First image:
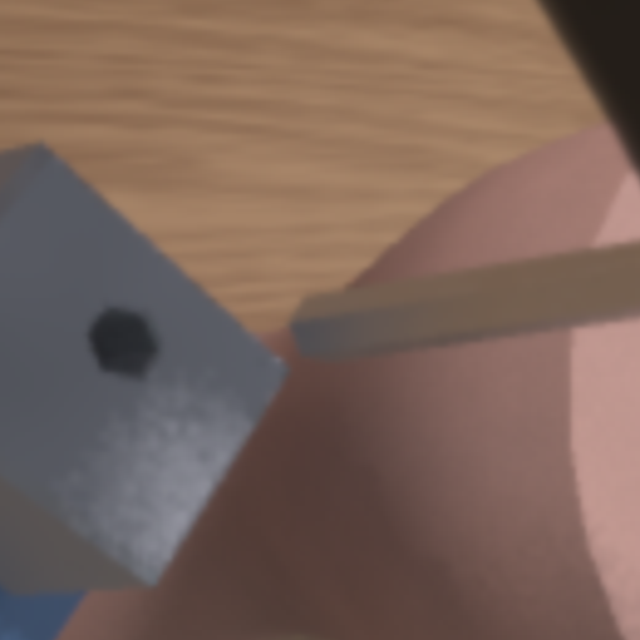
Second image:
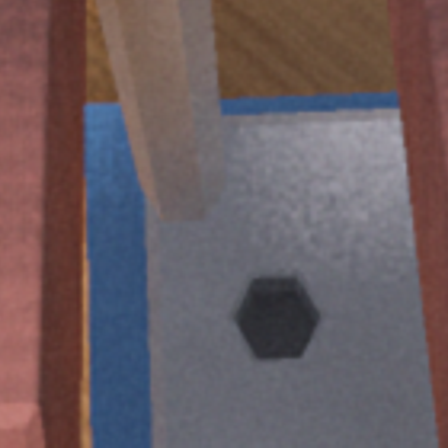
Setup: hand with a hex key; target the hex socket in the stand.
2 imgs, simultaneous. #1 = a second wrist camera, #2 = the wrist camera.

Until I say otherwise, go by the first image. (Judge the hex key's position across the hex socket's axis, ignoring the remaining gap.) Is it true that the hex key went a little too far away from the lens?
Yes

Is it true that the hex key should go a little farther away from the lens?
No

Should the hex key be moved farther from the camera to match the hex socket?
No

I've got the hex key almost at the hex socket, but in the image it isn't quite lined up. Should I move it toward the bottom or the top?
top

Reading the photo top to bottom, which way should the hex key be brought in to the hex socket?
Toward the top

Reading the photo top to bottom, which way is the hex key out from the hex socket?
Toward the bottom
